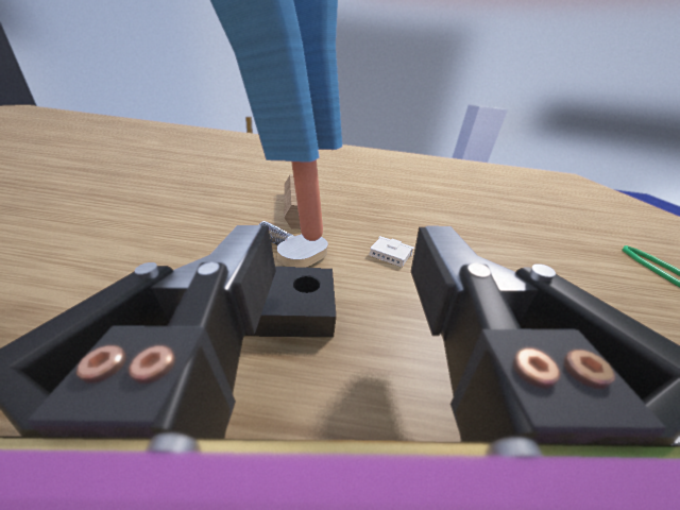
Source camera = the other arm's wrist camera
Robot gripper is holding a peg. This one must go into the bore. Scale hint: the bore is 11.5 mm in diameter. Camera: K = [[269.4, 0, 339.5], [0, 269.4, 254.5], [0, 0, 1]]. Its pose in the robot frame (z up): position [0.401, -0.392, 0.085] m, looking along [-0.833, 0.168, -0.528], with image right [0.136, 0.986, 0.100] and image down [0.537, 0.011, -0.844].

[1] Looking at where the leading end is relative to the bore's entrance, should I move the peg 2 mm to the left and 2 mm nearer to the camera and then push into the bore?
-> No. Tilt the peg's top 9° to the right and 4° nearer to the camera, pivoting on its leading end. Then make that move, and push it straight in.
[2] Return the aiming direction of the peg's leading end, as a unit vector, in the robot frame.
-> [0.07, 0.15, -0.99]
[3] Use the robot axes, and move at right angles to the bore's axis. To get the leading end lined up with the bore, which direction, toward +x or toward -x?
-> +x
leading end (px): (313, 240)
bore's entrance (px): (306, 283)
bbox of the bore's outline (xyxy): [293, 275, 319, 292]
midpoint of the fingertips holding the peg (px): (305, 153)
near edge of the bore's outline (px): (306, 292)
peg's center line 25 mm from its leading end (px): (305, 176)
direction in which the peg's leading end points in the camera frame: [0.06, 0.87, 0.49]
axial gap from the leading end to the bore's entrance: 20 mm
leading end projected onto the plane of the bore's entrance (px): (311, 280)
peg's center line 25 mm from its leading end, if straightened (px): (316, 177)
